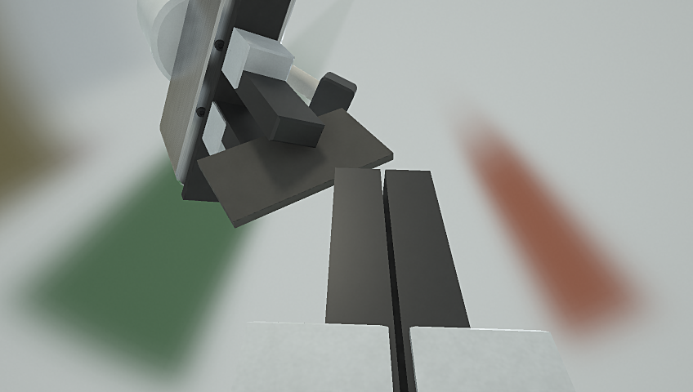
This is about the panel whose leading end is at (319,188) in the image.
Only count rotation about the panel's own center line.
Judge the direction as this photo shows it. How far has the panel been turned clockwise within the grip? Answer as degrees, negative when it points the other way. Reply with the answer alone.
-29.3
